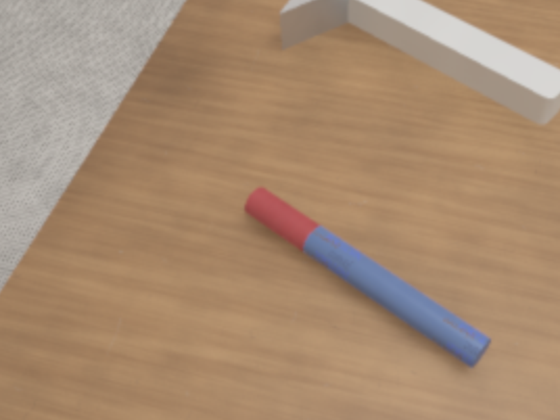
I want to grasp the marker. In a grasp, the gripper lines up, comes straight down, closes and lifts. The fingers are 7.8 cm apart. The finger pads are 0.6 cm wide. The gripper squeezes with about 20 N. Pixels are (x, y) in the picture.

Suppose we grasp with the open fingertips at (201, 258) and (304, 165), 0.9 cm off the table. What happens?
It's held firmly, and lifts cleanly.
